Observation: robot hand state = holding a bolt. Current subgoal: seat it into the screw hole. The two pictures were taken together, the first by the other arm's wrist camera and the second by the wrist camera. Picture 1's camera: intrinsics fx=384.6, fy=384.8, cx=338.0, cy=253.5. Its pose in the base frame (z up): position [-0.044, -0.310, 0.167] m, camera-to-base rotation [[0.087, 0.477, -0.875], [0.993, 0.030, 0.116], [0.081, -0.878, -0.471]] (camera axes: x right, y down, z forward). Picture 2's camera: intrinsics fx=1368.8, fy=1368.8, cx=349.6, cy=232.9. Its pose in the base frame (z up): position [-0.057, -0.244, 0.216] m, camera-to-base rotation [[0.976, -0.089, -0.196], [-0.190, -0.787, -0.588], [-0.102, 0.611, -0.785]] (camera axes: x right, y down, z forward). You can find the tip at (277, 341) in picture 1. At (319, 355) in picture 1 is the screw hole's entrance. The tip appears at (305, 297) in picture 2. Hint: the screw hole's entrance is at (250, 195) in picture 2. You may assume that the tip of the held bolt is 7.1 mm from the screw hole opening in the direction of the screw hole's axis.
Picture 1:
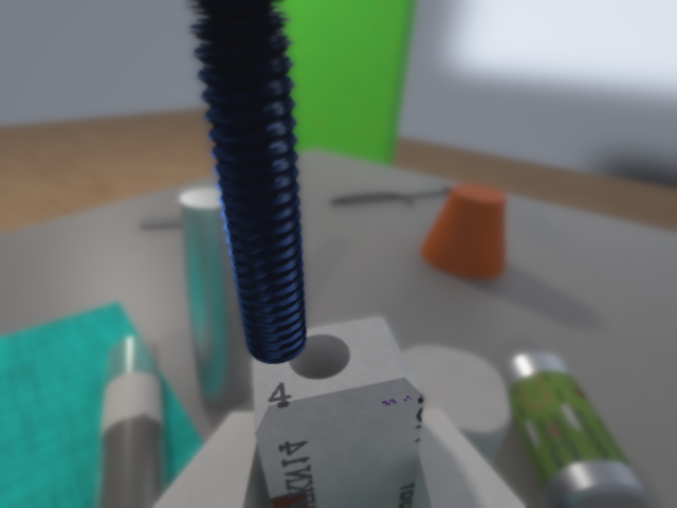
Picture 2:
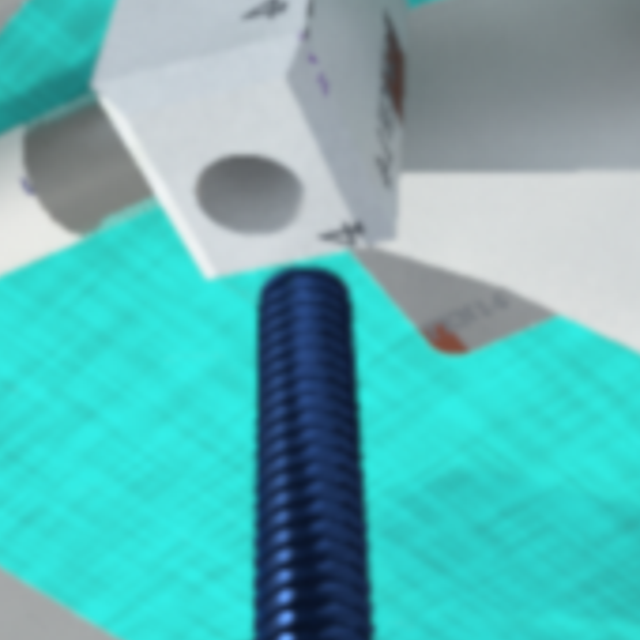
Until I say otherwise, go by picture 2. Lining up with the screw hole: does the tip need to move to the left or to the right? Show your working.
Tip at (305, 297), screw hole at (250, 195)
Gap along the axis ≈ 7.1 mm
Pushed straight in, it lands at (311, 235)
Its miss has a component of 66.2 px to the right
Scale that way ≈ 12.07 px/mm
Offset = 66.2 / 12.07 = 5.5 mm
Final answer: left
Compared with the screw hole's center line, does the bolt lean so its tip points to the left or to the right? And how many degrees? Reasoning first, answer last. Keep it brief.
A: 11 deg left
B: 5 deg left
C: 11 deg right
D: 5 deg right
Tip at (305, 297)
30 mm back along its center line: (313, 621)
If it were straight, that would be at (267, 638)
The difference has a component of 41.7 px to the right
At about 15.55 px/mm, that's 41.7 / 15.55 = 2.7 mm
Its rear end leans asin(2.7 / 30) = 5° that way, so its tip points to the left
Final answer: B
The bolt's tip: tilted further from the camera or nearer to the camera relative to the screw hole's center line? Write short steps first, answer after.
If it were straight, the bolt would be seen about 48° from end-on
It's seen about 43° from end-on
Its rear end leans 48 - 43 = 5° nearer to the camera, so its tip points further from the camera
Final answer: further
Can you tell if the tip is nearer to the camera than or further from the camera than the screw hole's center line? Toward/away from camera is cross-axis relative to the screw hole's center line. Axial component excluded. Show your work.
Picture 2: tip at (305, 297), screw hole at (250, 195)
Picture 1: tip at (277, 341), screw hole at (319, 355)
Let g be the gap along the axis, d the offset away from picture 2's camera, and s the offset to the right in picture 2
s ≈ 5.5 mm
In picture 2 it looks 7.4 mm out along the axis: 0.69 g + 0.72 d - 0.03 s = 7.4
In picture 1 it looks -5.3 mm across the axis (right is positive): -0.94 d - 0.35 s = -5.3
Solving: g = 7.2 mm, d = 3.6 mm
Final answer: further
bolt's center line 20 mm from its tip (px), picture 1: (261, 205)
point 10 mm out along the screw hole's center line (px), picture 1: (314, 301)
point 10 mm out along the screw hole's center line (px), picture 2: (236, 284)
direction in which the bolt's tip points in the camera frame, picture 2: [-0.04, -0.65, 0.76]
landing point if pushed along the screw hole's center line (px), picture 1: (283, 379)
